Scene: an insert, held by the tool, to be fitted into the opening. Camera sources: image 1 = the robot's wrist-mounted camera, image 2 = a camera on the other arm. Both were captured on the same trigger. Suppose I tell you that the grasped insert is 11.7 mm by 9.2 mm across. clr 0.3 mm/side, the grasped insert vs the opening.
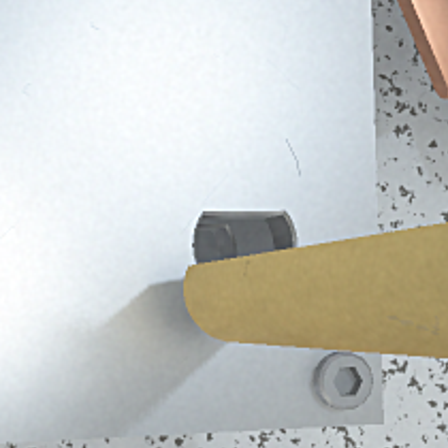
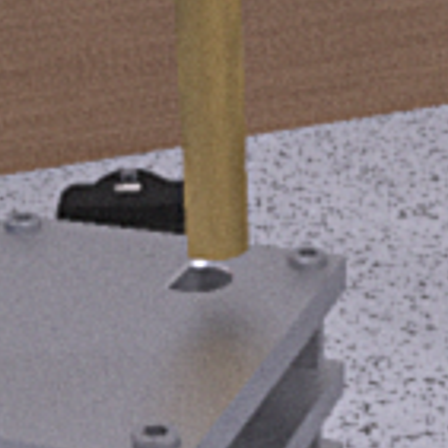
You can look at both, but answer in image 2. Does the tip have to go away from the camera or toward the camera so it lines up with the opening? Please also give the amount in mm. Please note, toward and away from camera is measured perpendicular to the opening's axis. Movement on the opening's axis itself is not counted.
away, 6.0 mm
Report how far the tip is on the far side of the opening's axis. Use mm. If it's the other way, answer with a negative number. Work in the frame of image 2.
-6.0
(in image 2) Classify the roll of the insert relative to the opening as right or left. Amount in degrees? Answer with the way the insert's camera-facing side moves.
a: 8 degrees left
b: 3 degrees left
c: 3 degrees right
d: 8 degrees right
d
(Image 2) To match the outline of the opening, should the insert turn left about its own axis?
yes
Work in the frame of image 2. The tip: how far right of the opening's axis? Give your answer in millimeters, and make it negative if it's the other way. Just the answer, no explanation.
3.1
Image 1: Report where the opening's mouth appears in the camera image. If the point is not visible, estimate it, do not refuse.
[245, 244]
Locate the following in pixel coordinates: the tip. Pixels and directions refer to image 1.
[235, 288]
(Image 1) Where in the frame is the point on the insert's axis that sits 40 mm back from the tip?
[420, 274]
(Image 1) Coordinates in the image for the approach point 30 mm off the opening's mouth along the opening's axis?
[362, 225]
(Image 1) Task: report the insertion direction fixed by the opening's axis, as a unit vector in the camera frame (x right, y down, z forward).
[-0.20, 0.03, 0.98]
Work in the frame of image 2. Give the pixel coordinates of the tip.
[214, 247]
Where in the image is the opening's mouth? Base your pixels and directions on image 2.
[196, 277]
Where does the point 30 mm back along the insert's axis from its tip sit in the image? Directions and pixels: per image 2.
[206, 69]
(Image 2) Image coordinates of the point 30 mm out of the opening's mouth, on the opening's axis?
[190, 108]
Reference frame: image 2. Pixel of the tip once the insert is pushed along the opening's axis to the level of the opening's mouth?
[215, 290]
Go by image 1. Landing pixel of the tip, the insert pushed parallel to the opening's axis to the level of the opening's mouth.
[212, 289]
